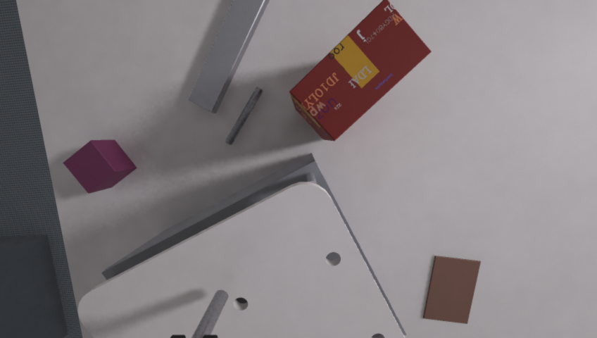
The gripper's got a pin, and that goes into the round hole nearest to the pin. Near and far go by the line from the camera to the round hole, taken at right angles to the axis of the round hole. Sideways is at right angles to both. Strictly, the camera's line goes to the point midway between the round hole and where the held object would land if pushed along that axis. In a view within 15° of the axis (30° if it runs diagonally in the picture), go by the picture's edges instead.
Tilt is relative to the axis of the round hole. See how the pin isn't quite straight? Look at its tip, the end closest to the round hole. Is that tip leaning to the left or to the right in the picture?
Right

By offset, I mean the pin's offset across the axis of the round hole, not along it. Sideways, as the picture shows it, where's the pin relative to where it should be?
Too far left

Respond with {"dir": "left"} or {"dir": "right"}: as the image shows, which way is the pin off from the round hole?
{"dir": "left"}

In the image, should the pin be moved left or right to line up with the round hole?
Right

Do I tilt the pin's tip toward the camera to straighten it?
No.

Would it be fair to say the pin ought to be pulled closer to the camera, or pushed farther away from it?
pushed

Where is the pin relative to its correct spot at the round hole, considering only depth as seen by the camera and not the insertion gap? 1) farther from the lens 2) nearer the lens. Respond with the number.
2

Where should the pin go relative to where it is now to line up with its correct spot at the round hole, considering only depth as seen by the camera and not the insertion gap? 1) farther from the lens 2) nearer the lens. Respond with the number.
1
